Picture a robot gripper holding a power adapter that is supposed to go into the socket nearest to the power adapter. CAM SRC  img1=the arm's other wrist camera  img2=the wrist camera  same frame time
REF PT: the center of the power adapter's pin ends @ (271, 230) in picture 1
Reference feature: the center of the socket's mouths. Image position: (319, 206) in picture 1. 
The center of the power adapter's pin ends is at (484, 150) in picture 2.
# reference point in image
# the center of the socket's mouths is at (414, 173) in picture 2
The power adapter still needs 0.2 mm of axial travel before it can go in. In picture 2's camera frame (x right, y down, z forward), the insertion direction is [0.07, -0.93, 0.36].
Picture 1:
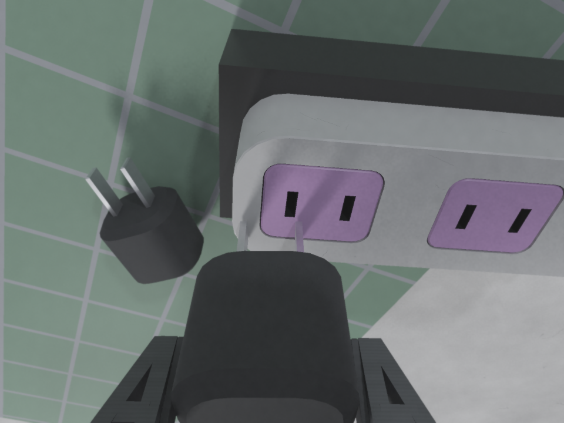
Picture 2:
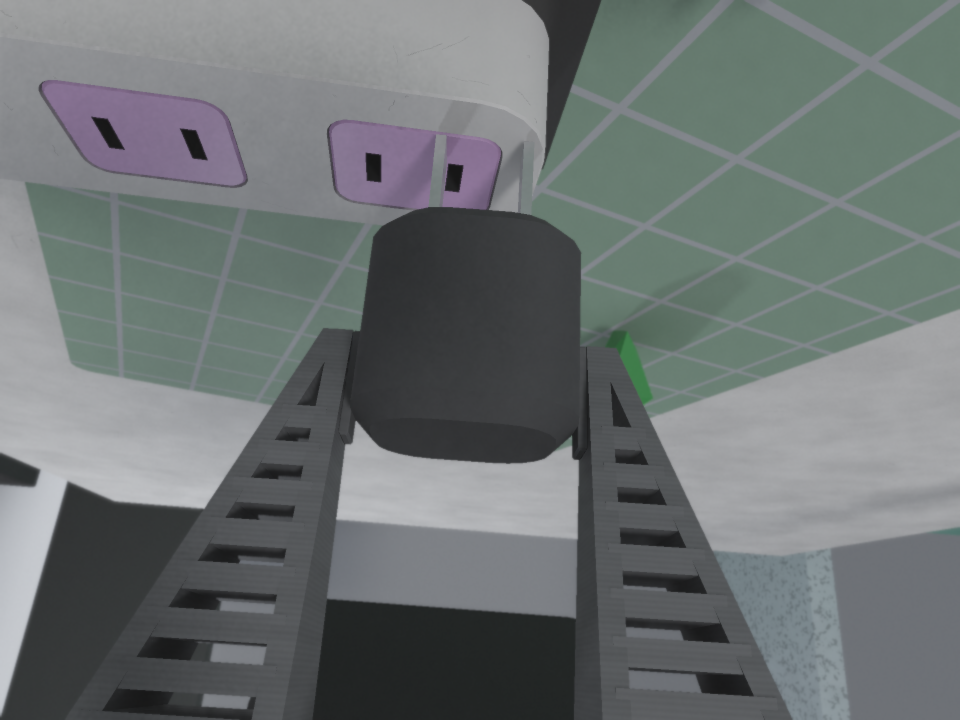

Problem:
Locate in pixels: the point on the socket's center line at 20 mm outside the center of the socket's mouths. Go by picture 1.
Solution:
(327, 273)

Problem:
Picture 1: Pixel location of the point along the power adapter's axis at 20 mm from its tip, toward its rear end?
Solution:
(269, 298)

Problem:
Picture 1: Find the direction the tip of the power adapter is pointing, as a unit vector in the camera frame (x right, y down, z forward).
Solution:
[0.00, -0.63, 0.78]

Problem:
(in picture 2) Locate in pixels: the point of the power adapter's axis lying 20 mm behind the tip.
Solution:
(475, 269)

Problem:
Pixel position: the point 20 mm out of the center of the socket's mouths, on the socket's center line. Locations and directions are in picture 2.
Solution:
(400, 285)

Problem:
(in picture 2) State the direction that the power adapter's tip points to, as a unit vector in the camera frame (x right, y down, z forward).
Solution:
[0.07, -0.93, 0.36]

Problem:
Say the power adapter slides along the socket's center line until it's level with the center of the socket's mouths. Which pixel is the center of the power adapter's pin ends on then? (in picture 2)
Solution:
(484, 149)

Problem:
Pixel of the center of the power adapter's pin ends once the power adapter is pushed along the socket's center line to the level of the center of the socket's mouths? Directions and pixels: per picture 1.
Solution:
(271, 230)

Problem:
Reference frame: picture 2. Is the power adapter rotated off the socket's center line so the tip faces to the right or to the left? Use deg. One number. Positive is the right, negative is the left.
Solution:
0.0

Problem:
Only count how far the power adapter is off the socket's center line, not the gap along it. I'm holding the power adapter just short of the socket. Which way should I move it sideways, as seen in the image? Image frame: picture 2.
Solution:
Left.

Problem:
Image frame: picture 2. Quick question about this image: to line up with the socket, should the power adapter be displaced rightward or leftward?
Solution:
It should be displaced leftward.

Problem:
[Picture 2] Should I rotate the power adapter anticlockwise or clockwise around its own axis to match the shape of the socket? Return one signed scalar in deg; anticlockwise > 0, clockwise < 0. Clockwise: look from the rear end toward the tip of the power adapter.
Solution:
-4.9

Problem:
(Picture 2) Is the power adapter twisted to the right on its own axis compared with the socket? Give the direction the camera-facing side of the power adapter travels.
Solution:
no

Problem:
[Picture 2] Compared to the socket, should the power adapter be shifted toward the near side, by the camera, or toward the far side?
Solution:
Toward the far side, 7.8 mm.
